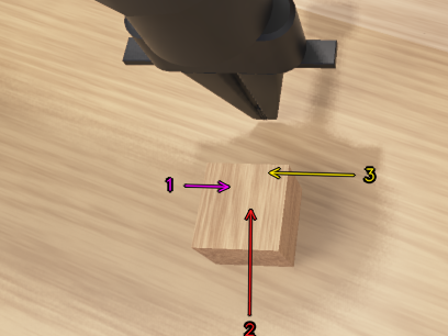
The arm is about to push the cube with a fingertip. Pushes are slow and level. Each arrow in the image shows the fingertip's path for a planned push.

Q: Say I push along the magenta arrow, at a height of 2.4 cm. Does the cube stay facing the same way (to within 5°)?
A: No
